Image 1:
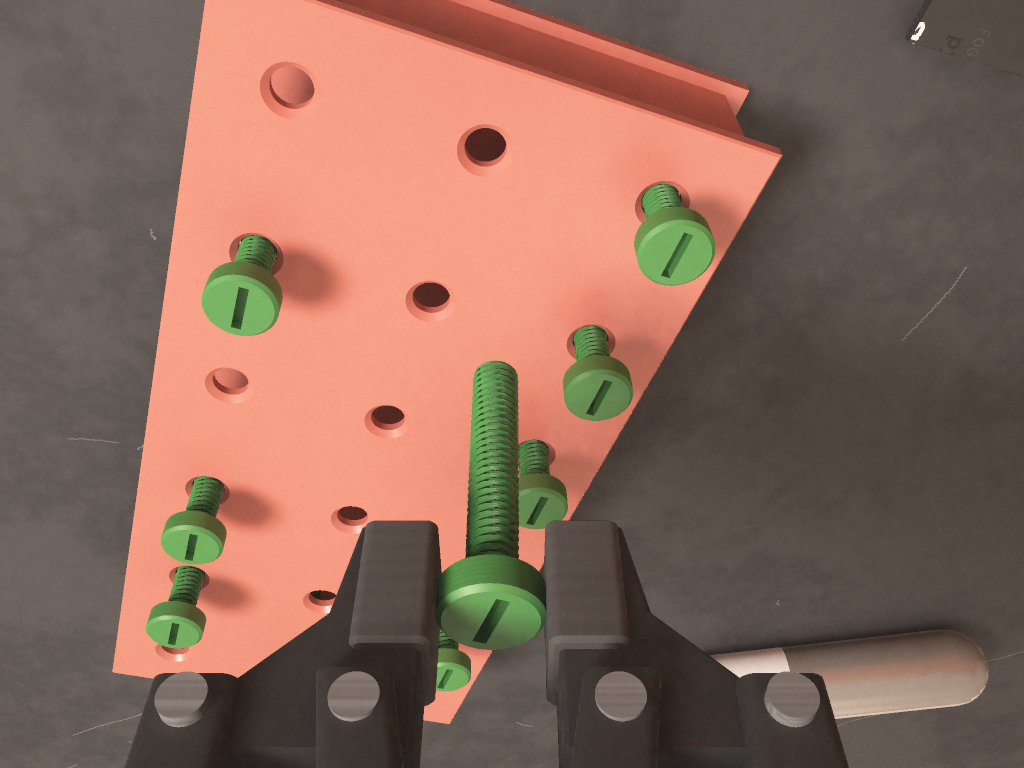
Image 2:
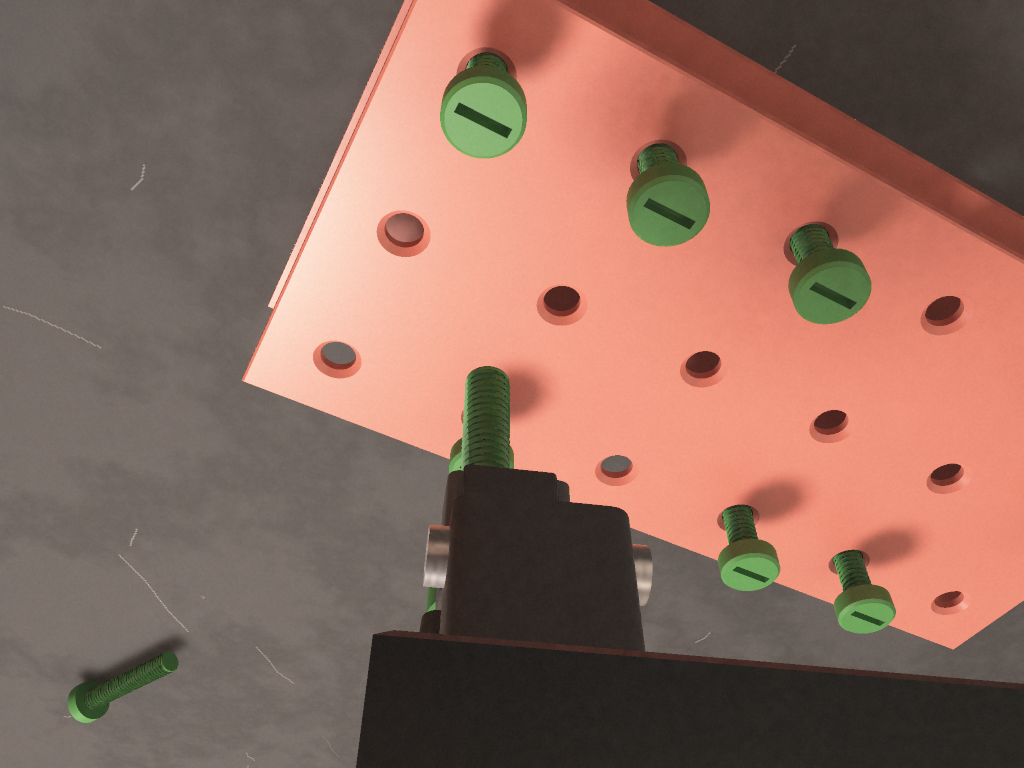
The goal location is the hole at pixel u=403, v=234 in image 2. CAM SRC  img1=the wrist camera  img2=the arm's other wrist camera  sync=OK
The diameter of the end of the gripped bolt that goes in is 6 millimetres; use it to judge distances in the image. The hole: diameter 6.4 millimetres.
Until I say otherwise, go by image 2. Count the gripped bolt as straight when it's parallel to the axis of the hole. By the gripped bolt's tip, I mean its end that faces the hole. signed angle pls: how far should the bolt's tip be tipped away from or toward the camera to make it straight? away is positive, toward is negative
+2°

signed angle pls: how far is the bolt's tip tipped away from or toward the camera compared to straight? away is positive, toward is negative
-2°

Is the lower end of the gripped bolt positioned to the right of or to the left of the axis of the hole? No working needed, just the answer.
Right

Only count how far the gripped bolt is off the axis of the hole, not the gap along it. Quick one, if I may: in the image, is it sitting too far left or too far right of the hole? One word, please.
right

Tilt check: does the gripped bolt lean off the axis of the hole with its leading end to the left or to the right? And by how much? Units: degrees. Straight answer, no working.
1° left

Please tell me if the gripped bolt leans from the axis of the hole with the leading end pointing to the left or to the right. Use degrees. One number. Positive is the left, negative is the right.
1
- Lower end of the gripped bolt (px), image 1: (495, 376)
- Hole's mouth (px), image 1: (485, 151)
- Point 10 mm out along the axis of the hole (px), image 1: (486, 184)
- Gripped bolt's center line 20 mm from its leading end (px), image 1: (493, 490)
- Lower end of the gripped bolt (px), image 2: (487, 381)
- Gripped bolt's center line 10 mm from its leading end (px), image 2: (486, 435)
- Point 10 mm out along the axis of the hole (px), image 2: (397, 268)
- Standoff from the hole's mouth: 34.9 mm
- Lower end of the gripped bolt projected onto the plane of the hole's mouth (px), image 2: (494, 242)
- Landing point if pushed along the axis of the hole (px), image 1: (492, 234)
